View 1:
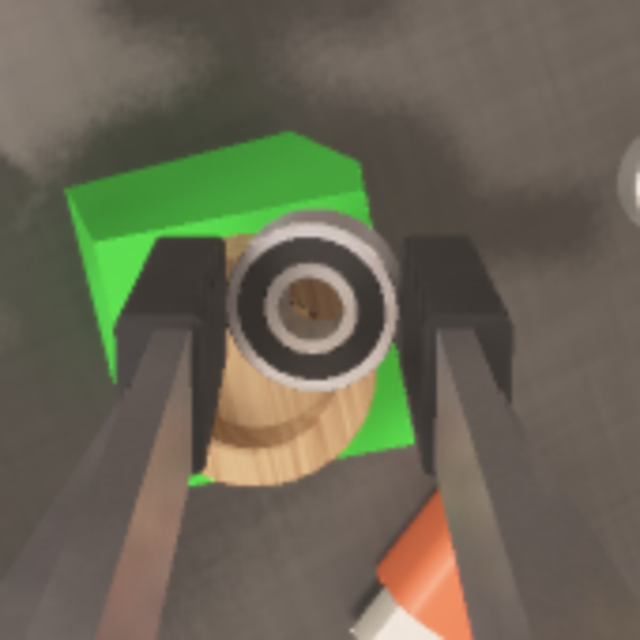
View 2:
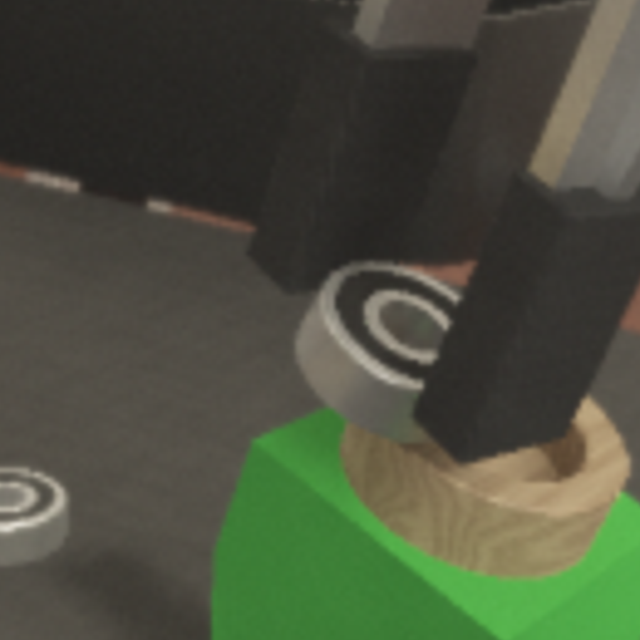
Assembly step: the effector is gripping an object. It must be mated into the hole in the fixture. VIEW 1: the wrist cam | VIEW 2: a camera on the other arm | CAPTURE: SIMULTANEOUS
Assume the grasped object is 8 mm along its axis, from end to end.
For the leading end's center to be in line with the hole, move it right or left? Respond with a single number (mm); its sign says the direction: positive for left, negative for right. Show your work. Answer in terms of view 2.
Leading end at [385, 373], hole at [501, 417]
Gap along the axis ≈ 2.1 mm
Pushed straight in, it lands at [379, 387]
Its miss has a component of 123.4 px left
Scale that way ≈ 8.5 px/mm
Offset = 123.4 / 8.5 = 14.5 mm
Final answer: -14.5
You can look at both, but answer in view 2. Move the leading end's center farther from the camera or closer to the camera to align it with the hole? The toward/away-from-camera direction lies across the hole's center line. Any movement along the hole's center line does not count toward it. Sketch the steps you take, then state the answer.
View 2: leading end at [385, 373], hole at [501, 417]
View 1: leading end at [318, 290], hole at [253, 373]
Let g be the gap along the axis, d the offset away from view 2's camera, and s the offset to the right in view 2
s ≈ -14.5 mm
In view 2 it looks -1.1 mm out along the axis: 0.86 g + 0.51 d + 0.02 s = -1.1
In view 1 it looks 7.2 mm across the axis (right is positive): 0.68 d - 0.73 s = 7.2
Solving: g = 2.0 mm, d = -5.0 mm
Final answer: farther
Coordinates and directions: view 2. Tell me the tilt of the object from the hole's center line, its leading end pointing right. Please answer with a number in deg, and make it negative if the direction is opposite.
-7
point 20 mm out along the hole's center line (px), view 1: [244, 438]
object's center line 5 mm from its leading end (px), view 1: [313, 302]
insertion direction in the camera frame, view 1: [0.00, -0.19, 0.98]
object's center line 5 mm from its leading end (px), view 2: [402, 342]
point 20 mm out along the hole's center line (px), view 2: [565, 279]
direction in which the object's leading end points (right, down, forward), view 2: [-0.40, 0.64, 0.65]
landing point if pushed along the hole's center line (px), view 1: [318, 285]
